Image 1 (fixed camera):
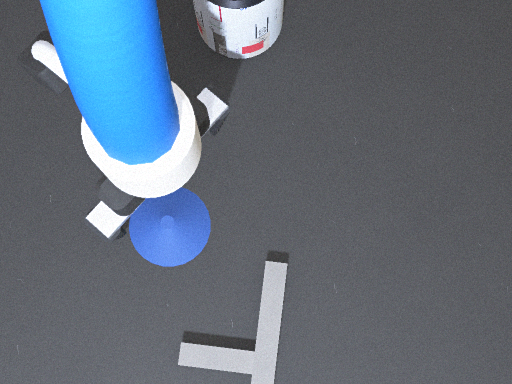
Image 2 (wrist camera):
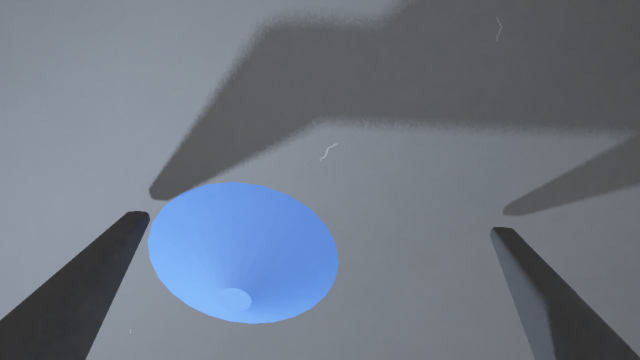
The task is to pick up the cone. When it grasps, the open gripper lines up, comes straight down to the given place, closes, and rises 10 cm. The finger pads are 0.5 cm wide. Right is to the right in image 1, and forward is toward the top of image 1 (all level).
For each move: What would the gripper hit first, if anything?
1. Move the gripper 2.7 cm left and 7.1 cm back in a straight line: The cone
